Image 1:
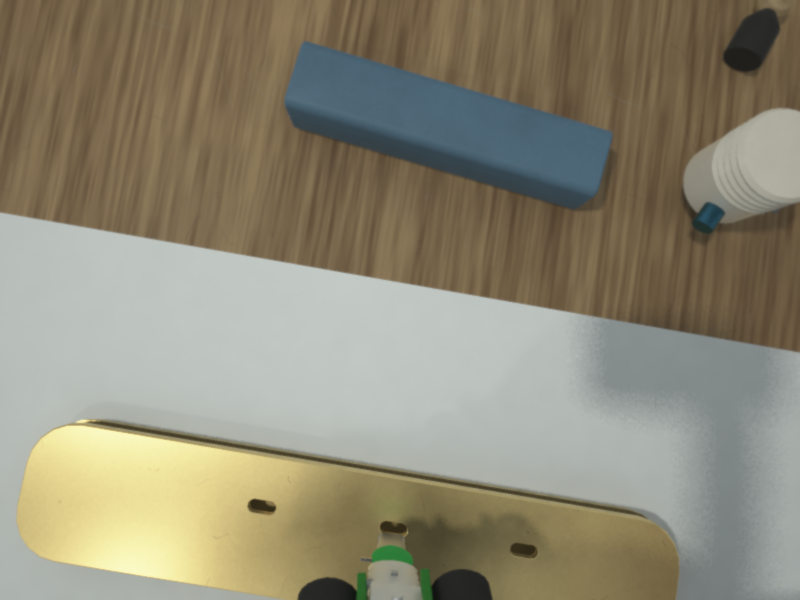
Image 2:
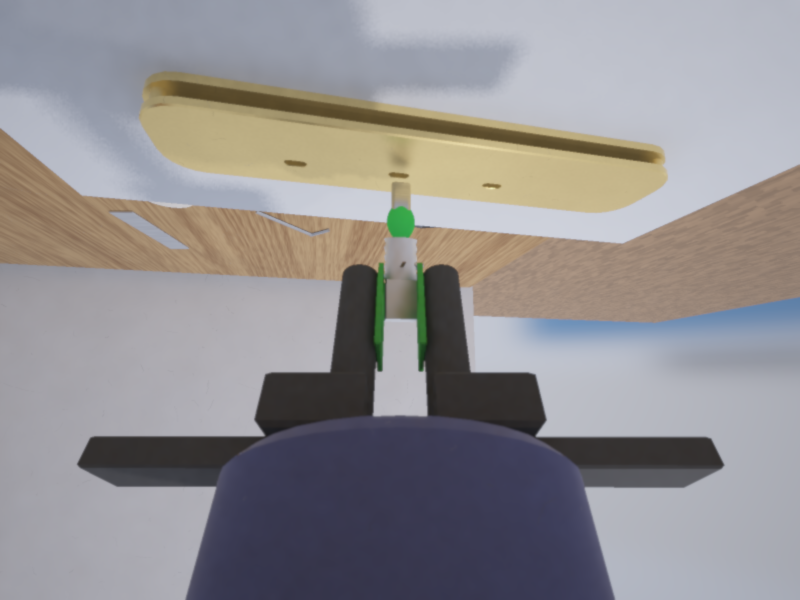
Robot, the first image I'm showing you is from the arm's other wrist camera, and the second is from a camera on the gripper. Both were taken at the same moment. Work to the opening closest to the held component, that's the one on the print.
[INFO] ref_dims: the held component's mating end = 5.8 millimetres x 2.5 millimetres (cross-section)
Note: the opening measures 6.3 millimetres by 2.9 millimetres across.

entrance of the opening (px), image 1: (393, 529)
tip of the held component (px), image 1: (391, 539)
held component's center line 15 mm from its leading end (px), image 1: (392, 565)
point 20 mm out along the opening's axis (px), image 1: (395, 563)
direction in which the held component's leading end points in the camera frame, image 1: [-0.03, 0.07, 1.00]
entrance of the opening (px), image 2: (398, 175)
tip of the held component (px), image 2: (401, 184)
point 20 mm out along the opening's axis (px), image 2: (398, 239)
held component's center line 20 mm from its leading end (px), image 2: (400, 248)
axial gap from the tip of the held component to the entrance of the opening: 0.0033 m
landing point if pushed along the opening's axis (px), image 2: (401, 173)
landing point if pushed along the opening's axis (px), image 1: (390, 533)
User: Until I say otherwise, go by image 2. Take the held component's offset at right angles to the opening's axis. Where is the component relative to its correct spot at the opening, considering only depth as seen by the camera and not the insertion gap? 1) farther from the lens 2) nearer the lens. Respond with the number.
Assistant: 2
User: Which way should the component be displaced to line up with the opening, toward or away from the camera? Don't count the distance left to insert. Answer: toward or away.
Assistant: away
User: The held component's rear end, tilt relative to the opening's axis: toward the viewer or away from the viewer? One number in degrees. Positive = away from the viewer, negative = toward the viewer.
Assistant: 0
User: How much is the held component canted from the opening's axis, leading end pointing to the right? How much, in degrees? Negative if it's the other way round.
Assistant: 0
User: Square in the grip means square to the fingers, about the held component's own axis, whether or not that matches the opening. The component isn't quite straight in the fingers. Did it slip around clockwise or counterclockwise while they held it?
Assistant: It slipped around clockwise, 9 degrees.
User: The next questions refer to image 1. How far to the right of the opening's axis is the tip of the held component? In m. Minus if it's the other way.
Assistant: -0.0007
